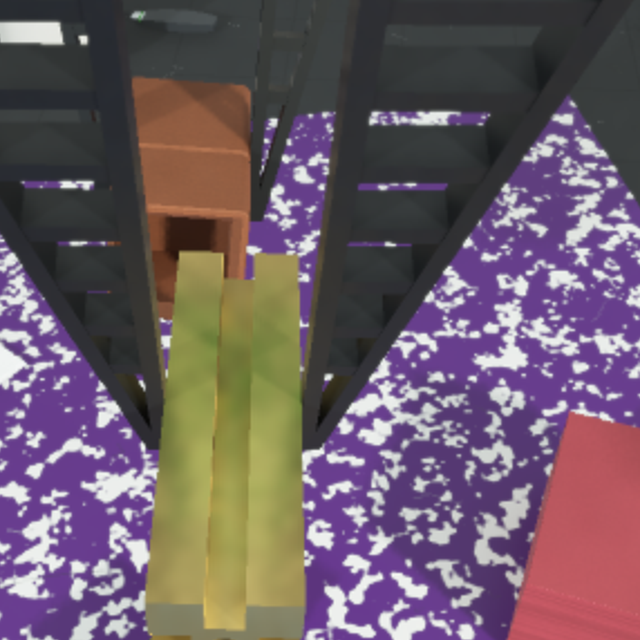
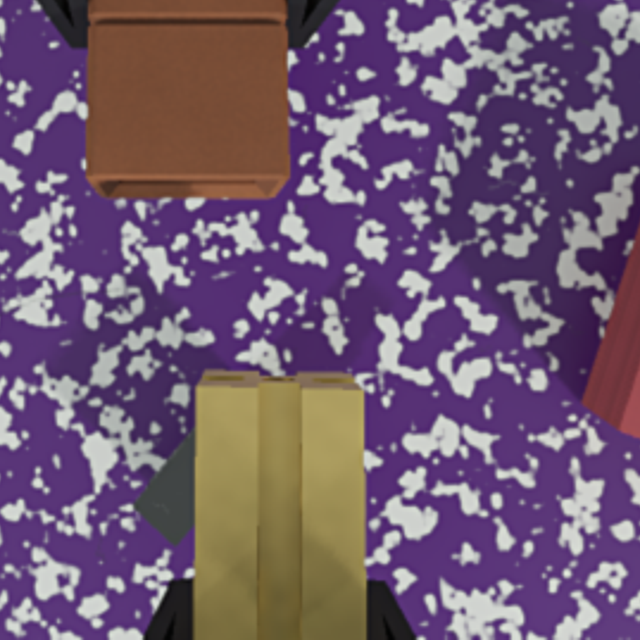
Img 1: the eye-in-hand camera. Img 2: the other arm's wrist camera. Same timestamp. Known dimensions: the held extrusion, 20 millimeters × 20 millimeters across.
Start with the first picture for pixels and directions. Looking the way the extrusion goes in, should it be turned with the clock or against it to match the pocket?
With it
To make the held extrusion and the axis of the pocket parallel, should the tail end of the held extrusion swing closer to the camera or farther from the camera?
closer
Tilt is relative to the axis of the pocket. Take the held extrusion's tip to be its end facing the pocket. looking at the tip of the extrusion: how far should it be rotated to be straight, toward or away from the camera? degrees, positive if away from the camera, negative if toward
+3°
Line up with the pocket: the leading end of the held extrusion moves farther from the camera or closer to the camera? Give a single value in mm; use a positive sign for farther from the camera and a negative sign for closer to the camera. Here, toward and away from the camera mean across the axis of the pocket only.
13
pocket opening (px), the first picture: (176, 267)
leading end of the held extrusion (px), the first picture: (238, 299)
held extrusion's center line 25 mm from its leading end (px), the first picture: (234, 401)
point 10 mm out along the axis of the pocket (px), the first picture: (173, 297)
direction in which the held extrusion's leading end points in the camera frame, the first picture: [0.03, -0.75, 0.66]
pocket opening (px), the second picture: (187, 189)
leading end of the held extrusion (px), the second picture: (278, 379)
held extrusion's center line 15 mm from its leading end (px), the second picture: (278, 501)
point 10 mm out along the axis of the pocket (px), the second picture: (187, 259)
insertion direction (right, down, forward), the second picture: [0.00, -0.98, 0.21]
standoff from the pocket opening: 26 mm
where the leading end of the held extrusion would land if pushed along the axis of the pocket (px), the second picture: (275, 179)
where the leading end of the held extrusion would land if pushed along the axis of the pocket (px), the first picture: (239, 216)
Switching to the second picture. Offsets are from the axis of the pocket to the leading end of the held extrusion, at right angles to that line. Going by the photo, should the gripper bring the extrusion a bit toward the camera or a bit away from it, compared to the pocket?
A bit away from the camera, 12 mm.
